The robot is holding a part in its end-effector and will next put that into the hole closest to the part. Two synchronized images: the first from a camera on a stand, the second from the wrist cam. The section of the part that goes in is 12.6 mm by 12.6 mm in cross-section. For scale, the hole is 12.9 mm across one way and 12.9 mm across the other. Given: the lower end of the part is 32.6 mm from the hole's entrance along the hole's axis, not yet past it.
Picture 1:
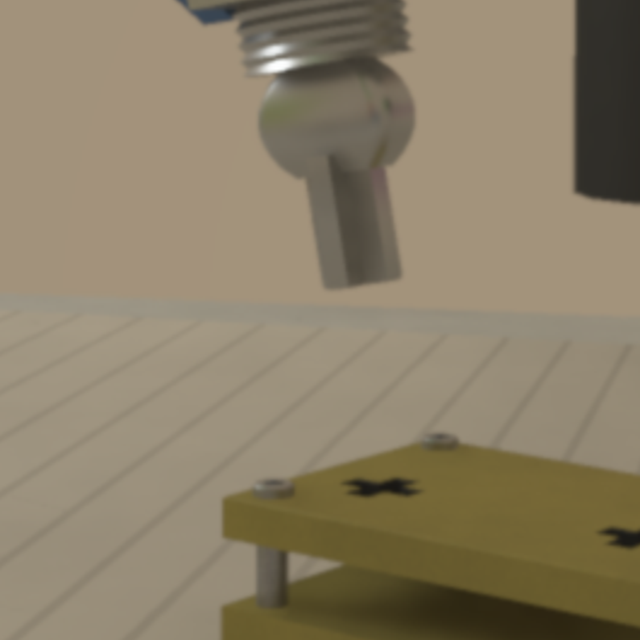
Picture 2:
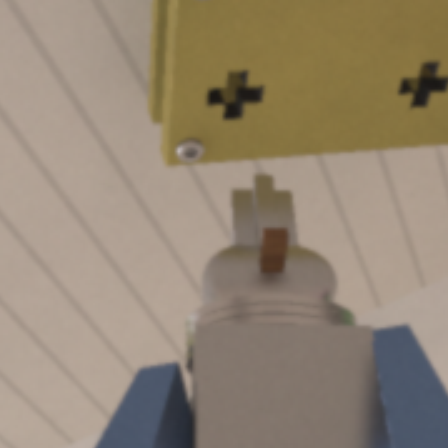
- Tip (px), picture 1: (363, 284)
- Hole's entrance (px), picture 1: (381, 487)
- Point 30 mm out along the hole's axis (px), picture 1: (385, 300)
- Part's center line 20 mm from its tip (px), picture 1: (342, 157)
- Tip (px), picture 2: (260, 196)
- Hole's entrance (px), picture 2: (235, 95)
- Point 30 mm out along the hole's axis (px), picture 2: (270, 178)
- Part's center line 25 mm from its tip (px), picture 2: (268, 285)
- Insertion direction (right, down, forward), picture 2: [-0.28, -0.67, 0.68]
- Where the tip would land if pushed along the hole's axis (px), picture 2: (223, 105)
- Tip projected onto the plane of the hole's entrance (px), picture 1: (359, 487)
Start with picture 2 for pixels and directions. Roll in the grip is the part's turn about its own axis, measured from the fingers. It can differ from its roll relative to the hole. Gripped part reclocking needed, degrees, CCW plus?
+15.4°
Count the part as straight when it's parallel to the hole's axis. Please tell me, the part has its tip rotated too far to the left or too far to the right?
Too far to the right.
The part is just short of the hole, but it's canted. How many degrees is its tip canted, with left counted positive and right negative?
-11.3°
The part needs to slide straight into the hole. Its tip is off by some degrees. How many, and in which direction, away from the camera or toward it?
3.5 degrees, away from the camera.
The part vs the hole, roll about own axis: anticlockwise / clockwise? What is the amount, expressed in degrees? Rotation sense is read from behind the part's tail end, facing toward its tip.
1.8° anticlockwise
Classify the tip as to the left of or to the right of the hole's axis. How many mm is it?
3.3 mm left
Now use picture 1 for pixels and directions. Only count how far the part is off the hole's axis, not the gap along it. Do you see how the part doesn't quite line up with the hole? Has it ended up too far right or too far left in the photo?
It's ended up too far left.
